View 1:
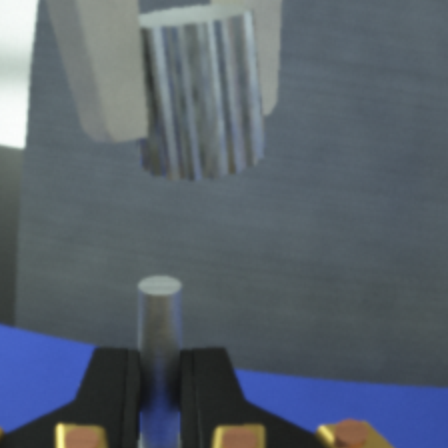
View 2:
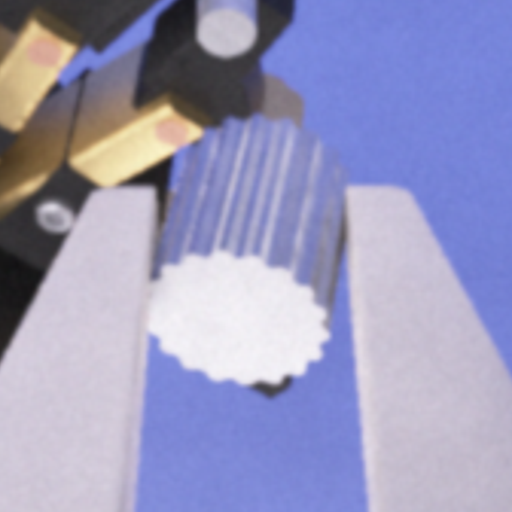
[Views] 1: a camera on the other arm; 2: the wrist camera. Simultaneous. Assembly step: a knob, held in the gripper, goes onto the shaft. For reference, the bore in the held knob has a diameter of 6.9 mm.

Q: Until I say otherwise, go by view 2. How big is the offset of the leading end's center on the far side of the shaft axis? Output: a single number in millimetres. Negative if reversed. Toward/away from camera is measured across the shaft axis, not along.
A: +4.2

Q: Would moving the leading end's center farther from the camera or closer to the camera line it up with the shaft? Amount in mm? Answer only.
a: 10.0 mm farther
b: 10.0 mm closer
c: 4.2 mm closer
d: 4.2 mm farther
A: c
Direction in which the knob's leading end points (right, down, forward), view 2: [0.21, -0.65, 0.73]
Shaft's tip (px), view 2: (226, 32)
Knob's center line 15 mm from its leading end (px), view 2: (243, 282)
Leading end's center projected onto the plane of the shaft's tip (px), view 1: (199, 286)

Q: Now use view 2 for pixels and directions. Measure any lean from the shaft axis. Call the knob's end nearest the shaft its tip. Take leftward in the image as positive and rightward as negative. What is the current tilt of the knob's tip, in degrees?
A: -9.6°
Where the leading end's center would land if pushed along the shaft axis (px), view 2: (265, 61)
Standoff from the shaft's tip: 20.8 mm
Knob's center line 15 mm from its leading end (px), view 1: (190, 52)
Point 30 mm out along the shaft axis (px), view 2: (223, 212)
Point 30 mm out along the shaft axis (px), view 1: (160, 90)
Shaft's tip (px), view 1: (160, 285)

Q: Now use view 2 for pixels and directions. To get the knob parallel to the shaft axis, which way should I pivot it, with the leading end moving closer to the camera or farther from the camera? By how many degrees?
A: 0.0°
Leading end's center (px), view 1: (202, 155)
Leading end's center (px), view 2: (267, 181)

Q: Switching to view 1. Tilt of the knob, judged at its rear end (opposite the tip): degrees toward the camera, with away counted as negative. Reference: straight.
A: 6.5°
